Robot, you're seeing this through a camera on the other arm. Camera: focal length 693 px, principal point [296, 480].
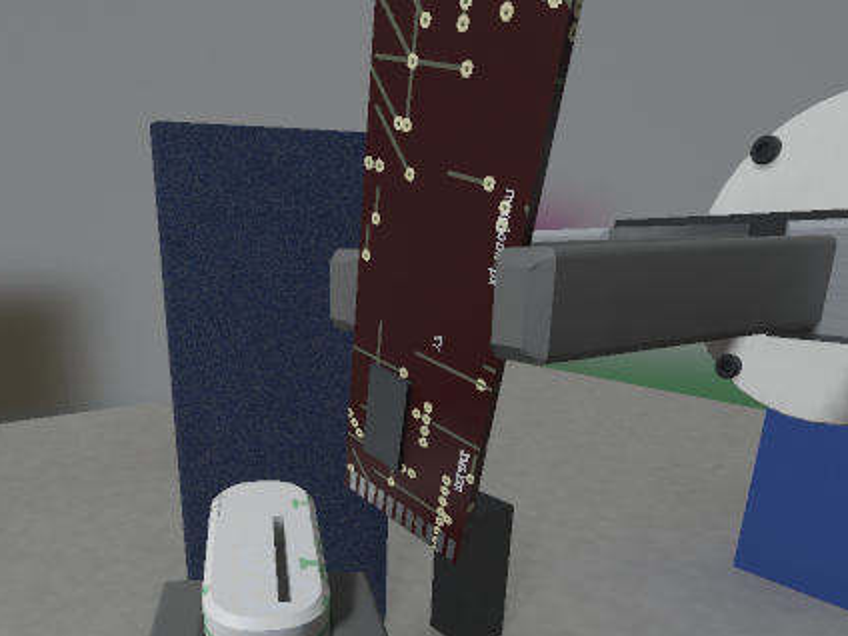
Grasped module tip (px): [399, 520]
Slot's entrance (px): [281, 554]
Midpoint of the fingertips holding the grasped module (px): [408, 298]
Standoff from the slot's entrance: 5.2 mm
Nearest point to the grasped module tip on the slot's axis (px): [280, 525]
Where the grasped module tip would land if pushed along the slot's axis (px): [398, 549]
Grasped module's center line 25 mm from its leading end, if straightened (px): [410, 361]
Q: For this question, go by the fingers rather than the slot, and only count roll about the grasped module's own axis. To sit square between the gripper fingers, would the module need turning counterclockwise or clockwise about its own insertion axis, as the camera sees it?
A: Clockwise
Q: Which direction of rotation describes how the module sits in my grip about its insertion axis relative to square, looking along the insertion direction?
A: Counterclockwise
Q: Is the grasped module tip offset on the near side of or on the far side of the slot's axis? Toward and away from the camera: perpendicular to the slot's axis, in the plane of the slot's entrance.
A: Far side
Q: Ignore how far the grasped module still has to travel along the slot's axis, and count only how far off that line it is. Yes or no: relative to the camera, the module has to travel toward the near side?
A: Yes
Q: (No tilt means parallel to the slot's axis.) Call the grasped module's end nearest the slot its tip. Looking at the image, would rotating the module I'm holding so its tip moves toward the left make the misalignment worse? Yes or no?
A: Yes
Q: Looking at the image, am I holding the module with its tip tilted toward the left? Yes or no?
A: Yes
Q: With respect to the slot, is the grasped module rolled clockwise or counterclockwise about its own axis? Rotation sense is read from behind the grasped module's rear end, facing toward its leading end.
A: Counterclockwise
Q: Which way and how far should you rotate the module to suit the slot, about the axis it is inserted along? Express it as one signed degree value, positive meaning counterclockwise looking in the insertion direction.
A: -35°
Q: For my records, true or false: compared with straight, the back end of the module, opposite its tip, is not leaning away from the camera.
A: True
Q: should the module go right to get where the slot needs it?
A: no
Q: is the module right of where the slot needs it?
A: yes
